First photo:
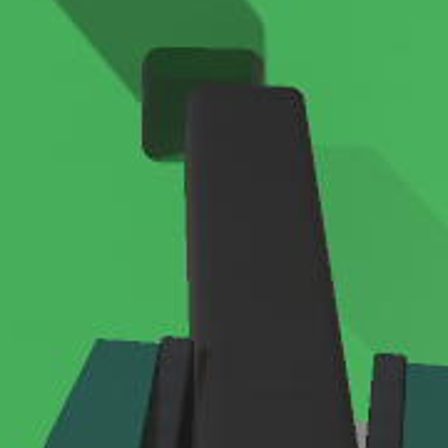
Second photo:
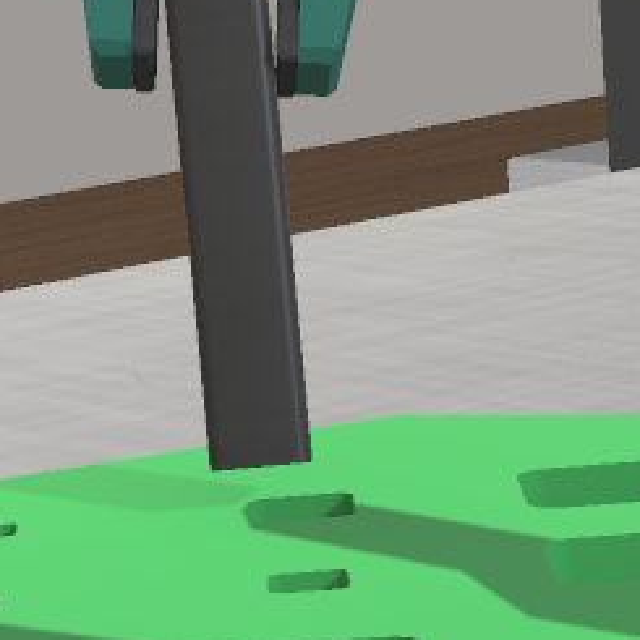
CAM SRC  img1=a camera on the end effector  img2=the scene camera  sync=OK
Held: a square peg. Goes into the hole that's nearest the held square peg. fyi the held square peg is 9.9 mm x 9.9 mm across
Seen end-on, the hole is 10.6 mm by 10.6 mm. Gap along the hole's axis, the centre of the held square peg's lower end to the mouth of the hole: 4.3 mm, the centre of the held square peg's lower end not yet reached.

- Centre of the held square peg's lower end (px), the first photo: (244, 137)
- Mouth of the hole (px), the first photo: (202, 106)
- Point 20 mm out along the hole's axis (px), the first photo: (205, 185)
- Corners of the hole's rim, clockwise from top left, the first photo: (142, 46), (265, 49), (261, 165), (140, 162)
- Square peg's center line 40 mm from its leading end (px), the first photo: (269, 419)
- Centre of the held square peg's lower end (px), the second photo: (261, 464)
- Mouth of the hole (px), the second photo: (301, 507)
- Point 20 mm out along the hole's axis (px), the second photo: (285, 307)
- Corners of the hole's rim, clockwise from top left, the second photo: (246, 499), (353, 491), (356, 515), (247, 523)
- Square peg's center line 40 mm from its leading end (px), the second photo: (222, 58)
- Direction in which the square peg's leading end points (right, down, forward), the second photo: [0.10, 0.99, 0.04]
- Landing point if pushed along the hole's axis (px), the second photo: (265, 507)
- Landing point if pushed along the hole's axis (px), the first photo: (242, 121)
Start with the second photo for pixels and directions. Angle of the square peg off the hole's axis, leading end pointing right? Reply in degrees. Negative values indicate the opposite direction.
1
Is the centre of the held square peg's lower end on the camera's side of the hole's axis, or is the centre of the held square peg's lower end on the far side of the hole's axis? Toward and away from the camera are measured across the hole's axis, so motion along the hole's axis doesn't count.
Far side
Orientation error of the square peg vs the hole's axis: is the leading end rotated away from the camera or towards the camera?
Towards
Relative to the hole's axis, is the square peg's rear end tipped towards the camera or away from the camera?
Away
